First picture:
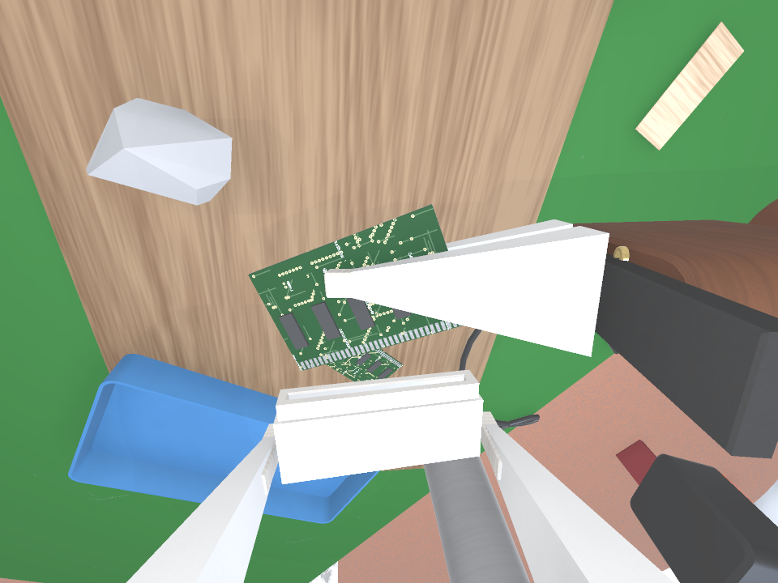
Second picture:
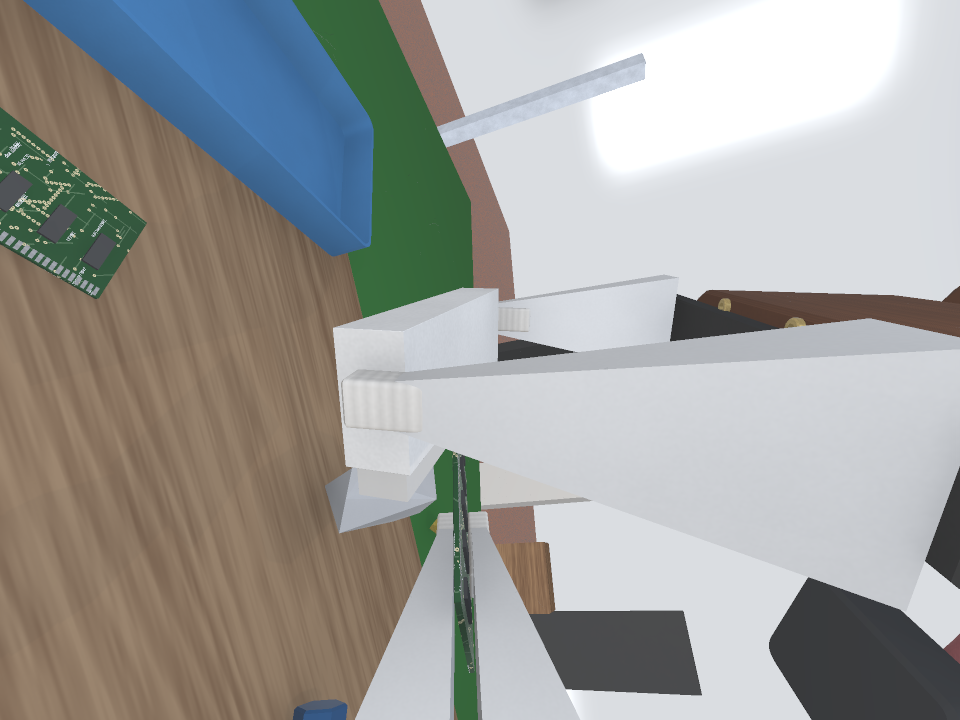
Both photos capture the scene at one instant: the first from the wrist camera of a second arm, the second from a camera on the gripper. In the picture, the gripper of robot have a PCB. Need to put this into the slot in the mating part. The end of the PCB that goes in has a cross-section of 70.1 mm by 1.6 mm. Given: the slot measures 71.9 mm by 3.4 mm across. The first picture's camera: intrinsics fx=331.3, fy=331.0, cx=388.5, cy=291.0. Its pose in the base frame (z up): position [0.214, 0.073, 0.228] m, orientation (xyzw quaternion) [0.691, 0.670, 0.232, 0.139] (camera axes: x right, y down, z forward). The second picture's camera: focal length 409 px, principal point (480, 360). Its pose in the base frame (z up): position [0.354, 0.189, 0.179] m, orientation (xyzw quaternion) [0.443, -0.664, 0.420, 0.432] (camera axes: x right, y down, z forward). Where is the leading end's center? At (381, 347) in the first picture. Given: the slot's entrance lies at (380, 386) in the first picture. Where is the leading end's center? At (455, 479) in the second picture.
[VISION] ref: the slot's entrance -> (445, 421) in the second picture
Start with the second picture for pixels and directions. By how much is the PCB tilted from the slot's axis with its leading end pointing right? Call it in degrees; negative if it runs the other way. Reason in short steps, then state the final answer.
Leading end at (455, 479)
30 mm back along its center line: (464, 536)
If it were straight, that would be at (456, 562)
The difference has a component of 8.5 px right
At about 3.01 px/mm, that's 8.5 / 3.01 = 2.8 mm
Its rear end leans asin(2.8 / 30) = 5° that way, so its leading end points left
So: -5
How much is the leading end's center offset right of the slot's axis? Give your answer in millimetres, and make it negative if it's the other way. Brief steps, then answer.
Leading end at (455, 479), slot at (445, 421)
Gap along the axis ≈ 18.3 mm
Pushed straight in, it lands at (454, 423)
Its miss has a component of 8.5 px right
Scale that way ≈ 3.44 px/mm
Offset = 8.5 / 3.44 = 2.5 mm
So: +2.5
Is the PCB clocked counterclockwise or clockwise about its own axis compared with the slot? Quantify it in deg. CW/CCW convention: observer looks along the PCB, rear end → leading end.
17° clockwise
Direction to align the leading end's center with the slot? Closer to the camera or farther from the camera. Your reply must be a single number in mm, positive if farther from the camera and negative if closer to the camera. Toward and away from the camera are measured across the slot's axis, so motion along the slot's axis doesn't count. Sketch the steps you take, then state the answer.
The second picture: leading end at (455, 479), slot at (445, 421)
The first picture: leading end at (381, 347), slot at (380, 386)
Let g be the gap along the axis, d the offset away from the second picture's camera, and s the offset to the right in the second picture
s ≈ 2.5 mm
In the second picture it looks 17.5 mm out along the axis: 0.92 g - 0.4 d = 17.5
In the first picture it looks 1.1 mm across the axis (right is positive): -0.98 d - 0.22 s = 1.1
Solving: g = 18.3 mm, d = -1.7 mm
So: +1.7
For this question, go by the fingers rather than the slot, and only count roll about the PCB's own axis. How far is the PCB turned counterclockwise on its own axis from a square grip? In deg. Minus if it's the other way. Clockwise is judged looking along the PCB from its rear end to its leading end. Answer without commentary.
-1
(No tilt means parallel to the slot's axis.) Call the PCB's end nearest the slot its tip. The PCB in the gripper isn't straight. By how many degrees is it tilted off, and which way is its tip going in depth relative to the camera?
19°, tip toward the camera
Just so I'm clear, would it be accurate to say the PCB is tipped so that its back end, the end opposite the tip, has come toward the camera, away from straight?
No
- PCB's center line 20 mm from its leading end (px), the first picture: (360, 301)
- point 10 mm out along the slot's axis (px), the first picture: (379, 364)
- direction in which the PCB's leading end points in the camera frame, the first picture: [0.37, 0.88, 0.30]
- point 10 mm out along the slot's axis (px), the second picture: (446, 452)
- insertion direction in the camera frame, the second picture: [0.00, -0.97, -0.26]
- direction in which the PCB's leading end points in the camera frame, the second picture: [-0.07, -0.82, -0.57]
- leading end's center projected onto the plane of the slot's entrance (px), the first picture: (382, 390)
